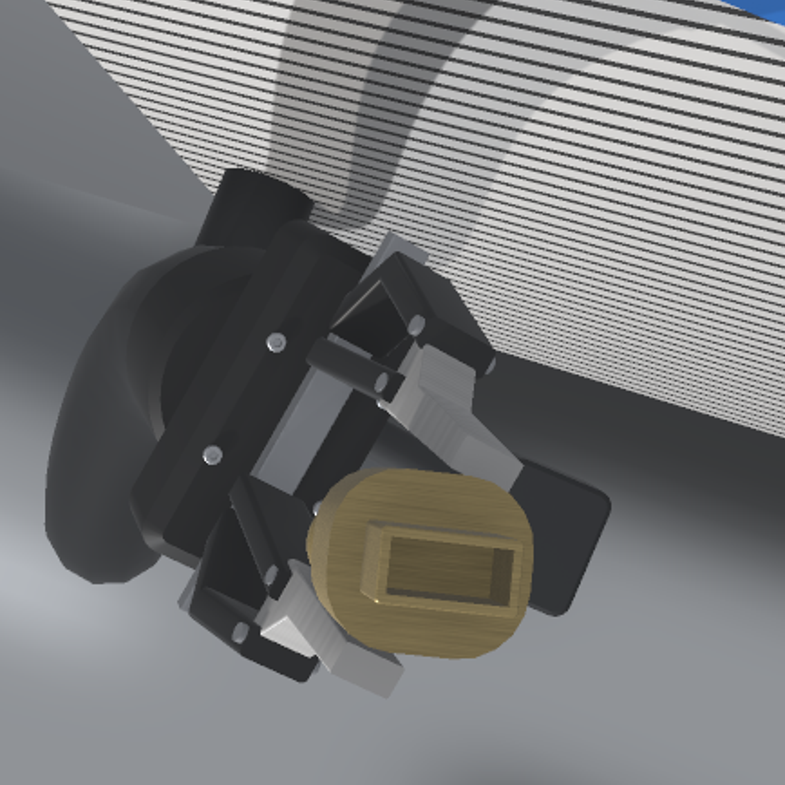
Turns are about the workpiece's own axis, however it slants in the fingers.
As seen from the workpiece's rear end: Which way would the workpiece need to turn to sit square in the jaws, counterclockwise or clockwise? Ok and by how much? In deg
counterclockwise, 22°

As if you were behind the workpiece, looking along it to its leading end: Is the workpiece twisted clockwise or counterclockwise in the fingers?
clockwise

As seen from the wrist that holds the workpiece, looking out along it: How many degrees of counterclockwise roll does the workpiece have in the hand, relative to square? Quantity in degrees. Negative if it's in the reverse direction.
-22
